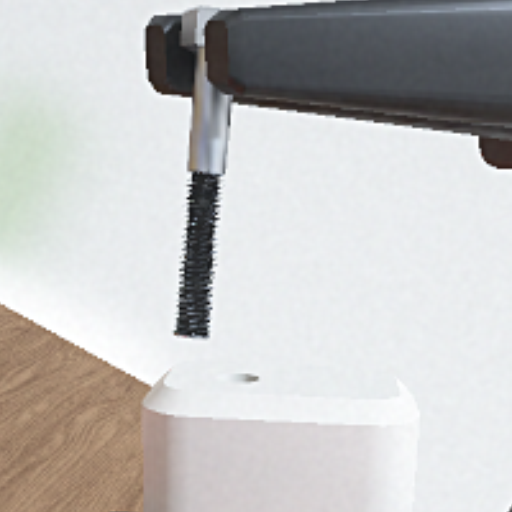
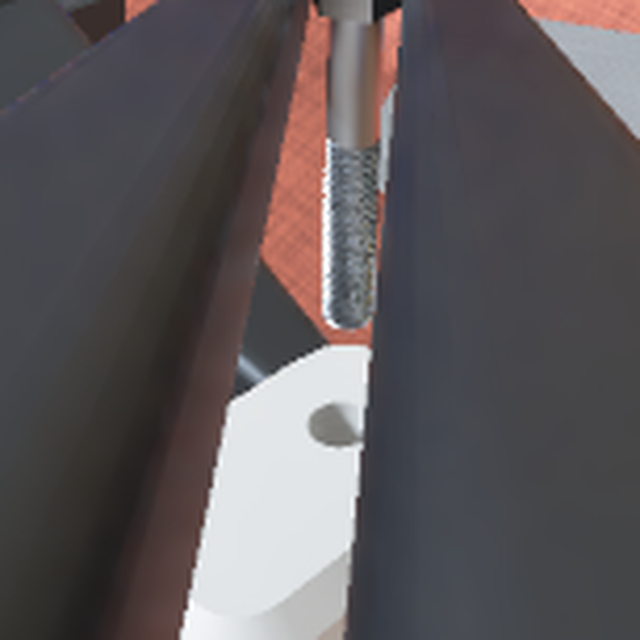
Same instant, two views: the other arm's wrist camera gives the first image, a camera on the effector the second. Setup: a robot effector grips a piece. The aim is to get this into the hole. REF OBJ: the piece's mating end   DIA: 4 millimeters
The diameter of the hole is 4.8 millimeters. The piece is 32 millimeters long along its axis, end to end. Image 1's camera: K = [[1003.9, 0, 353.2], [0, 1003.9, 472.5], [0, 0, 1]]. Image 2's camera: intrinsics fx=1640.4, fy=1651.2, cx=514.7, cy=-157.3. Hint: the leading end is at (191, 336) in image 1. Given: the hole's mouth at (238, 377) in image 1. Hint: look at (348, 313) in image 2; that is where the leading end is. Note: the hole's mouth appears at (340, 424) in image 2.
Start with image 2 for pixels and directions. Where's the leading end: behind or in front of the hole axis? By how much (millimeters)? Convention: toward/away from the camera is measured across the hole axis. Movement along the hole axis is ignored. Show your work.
Image 2: leading end at (348, 313), hole at (340, 424)
Image 1: leading end at (191, 336), hole at (238, 377)
Let g be the gap along the axis, d the offset away from image 2's camera, and s the offset to the right in image 2
s ≈ 0.4 mm
In image 2 it looks 7.9 mm out along the axis: 0.76 g + 0.65 d = 7.9
In image 1 it looks 4.2 mm out along the axis: 0.98 g - 0.14 d + 0.17 s = 4.2
Solving: g = 5.1 mm, d = 6.2 mm
=> 6.2 mm behind
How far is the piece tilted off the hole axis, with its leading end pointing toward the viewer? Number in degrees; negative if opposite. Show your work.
Leading end at (348, 313)
20 mm back along its center line: (354, 93)
If it were straight, that would be at (354, 78)
The difference has a component of 14.0 px toward the viewer
At about 7.17 px/mm, that's 14.0 / 7.17 = 2.0 mm
Its rear end leans asin(2.0 / 20) = 6° that way, so its leading end points away from the viewer
=> -6
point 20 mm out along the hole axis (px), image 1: (242, 189)
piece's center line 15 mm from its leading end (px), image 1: (204, 188)
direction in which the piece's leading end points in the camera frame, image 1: [-0.13, 0.96, 0.23]
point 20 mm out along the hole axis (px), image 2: (346, 188)
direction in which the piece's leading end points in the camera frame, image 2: [-0.07, 0.89, 0.45]
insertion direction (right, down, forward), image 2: [-0.06, 0.93, 0.36]
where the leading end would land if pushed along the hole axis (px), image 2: (347, 368)
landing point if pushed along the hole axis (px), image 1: (191, 383)
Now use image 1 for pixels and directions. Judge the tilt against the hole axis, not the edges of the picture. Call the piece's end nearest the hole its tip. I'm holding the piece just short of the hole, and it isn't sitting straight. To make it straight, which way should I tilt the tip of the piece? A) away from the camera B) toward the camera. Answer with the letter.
A
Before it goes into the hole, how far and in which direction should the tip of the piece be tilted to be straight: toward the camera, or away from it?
4° away from the camera
